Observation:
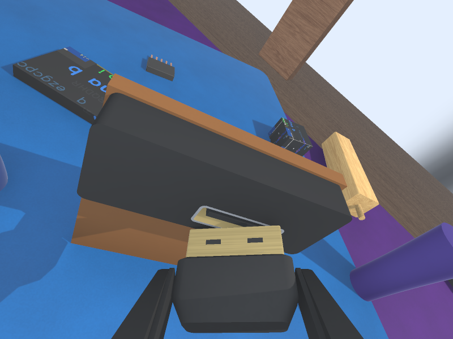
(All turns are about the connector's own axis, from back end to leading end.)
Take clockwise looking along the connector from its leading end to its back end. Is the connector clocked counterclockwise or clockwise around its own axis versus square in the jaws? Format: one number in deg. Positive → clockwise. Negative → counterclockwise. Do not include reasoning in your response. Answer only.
+6.6
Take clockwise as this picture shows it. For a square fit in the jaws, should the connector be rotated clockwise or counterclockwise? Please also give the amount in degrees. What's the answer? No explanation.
6.6 deg clockwise
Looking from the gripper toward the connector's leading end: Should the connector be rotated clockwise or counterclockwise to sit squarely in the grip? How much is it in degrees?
6.6 deg clockwise
